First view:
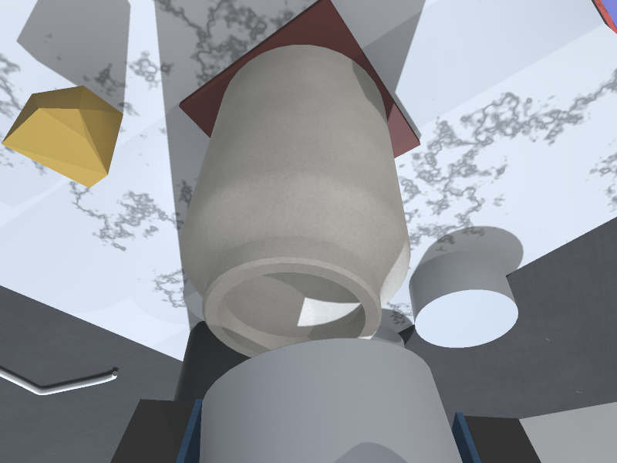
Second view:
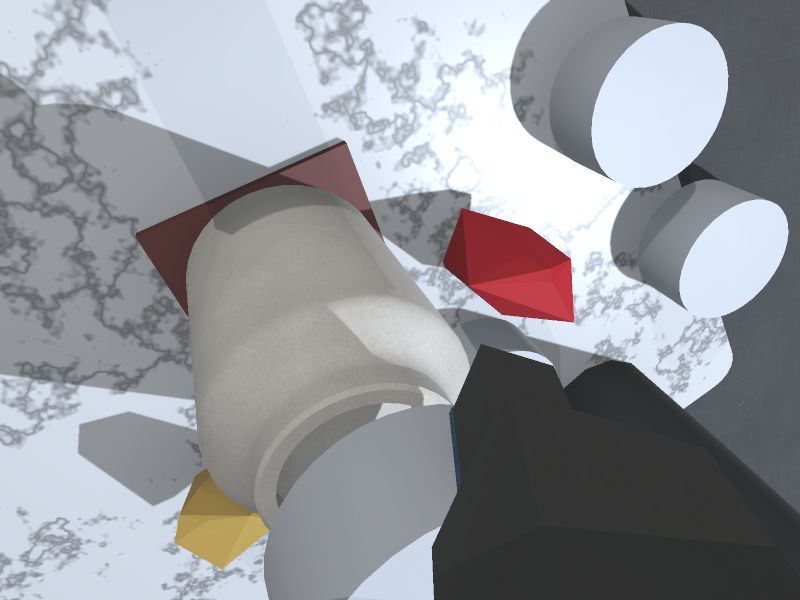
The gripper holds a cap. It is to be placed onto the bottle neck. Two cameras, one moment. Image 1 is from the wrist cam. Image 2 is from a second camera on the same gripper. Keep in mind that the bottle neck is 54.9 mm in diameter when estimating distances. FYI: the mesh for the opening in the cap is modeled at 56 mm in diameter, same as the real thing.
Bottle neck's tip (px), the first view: (291, 320)
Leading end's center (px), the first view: (318, 402)
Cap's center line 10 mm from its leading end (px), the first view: (324, 440)
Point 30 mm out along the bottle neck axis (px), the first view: (286, 417)
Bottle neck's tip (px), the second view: (367, 476)
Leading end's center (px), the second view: (412, 534)
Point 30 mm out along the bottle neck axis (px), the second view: (408, 580)
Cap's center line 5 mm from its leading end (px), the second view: (421, 551)
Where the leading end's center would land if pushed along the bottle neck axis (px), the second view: (375, 450)
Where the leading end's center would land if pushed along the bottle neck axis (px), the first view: (319, 320)
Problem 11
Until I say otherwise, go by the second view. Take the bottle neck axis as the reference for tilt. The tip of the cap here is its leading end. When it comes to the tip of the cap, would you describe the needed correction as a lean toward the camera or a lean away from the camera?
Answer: Toward
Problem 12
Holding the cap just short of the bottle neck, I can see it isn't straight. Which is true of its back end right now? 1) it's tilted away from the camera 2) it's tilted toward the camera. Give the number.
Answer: 2
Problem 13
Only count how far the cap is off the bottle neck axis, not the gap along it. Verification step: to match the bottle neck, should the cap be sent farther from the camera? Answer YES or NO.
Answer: YES
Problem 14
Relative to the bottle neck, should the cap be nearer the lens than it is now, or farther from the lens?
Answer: Farther
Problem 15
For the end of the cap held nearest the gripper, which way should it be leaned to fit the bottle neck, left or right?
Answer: left
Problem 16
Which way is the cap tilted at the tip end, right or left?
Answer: Left
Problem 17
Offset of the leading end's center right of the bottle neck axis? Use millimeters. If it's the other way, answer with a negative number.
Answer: 4
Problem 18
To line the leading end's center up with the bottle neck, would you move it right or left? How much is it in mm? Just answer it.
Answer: Left, 4 mm
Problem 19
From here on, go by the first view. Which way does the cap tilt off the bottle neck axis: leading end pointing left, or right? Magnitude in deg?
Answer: Left, 8°
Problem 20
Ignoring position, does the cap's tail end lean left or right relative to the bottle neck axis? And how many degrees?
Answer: Right, 8°
